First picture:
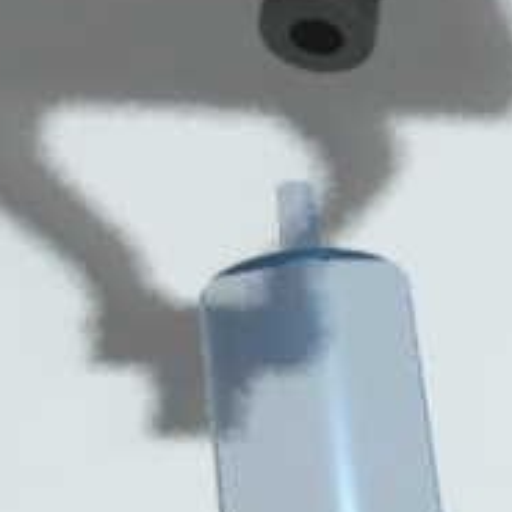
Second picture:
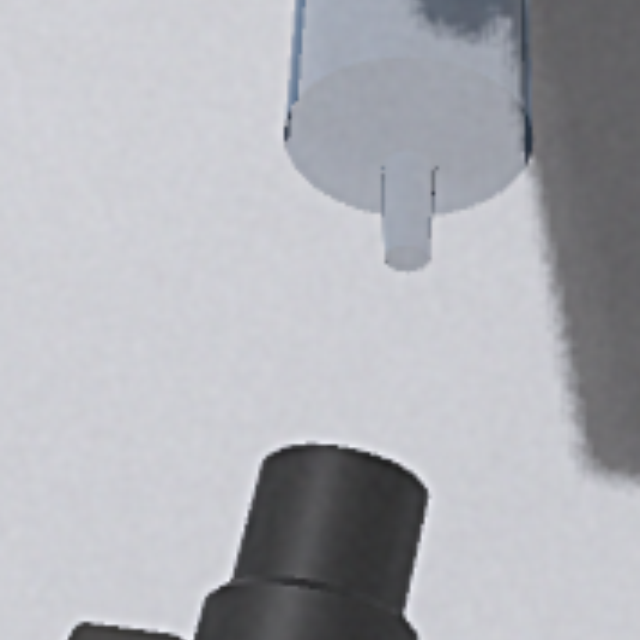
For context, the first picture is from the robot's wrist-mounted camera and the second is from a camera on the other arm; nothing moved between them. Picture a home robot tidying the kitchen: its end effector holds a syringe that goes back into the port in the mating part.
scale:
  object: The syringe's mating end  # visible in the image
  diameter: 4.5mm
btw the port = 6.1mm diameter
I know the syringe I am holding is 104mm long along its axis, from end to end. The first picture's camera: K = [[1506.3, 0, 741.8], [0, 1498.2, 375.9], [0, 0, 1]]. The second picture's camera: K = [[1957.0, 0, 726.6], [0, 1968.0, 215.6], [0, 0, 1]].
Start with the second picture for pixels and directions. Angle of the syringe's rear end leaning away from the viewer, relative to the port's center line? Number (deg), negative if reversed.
+10
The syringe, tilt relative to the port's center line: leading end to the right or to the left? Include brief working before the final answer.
Leading end at [406, 258]
20 mm back along its center line: [411, 76]
If it were straight, that would be at [453, 58]
The difference has a component of 36.8 px to the left
At about 11.57 px/mm, that's 36.8 / 11.57 = 3.2 mm
Its rear end leans asin(3.2 / 20) = 9° that way, so its leading end points to the right
So: Right
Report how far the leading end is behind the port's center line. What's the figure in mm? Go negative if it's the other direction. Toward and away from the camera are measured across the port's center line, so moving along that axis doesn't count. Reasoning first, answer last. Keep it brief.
The second picture: leading end at [406, 258], port at [346, 477]
The first picture: leading end at [294, 188], port at [316, 37]
Let g be the gap along the axis, d the offset away from the second picture's camera, and s the offset to the right in the second picture
s ≈ 0.7 mm
In the second picture it looks 18.2 mm out along the axis: 0.93 g - 0.36 d = 18.2
In the first picture it looks 16.1 mm out along the axis: 0.75 g + 0.6 d + 0.26 s = 16.1
Solving: g = 20.1 mm, d = 1.4 mm
So: +1.4
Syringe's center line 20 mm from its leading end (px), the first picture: [314, 359]
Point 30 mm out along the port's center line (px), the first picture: [285, 257]
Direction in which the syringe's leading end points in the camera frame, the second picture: [0.08, 0.79, -0.61]
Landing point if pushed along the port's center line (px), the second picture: [353, 485]
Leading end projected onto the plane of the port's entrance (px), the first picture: [315, 46]
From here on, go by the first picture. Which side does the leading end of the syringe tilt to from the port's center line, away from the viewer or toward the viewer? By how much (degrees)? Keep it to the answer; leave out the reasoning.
Toward, 6°
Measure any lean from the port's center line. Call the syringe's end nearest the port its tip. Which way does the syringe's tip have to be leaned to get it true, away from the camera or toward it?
Away
